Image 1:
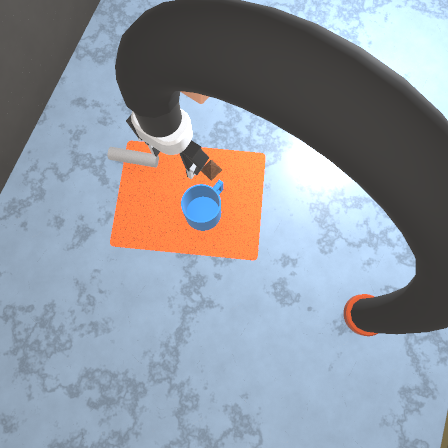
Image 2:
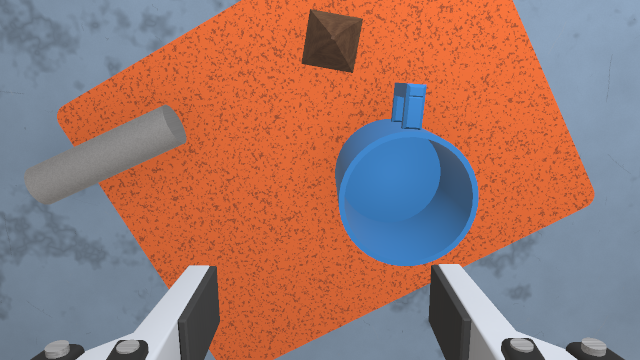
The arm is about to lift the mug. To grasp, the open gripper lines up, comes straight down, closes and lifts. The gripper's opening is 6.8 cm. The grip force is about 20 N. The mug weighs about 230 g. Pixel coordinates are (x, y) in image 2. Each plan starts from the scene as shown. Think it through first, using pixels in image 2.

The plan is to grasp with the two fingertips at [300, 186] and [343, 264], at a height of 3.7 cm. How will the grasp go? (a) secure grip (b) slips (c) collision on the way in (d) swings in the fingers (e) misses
Way in: clear.
Between the pads: nothing. They close 0.9 cm to the side of it.
Answer: e

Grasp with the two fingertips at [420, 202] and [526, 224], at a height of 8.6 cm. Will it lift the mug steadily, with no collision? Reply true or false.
Way in: clear.
Between the pads: nothing. They close 0.2 cm short of it.
Answer: false
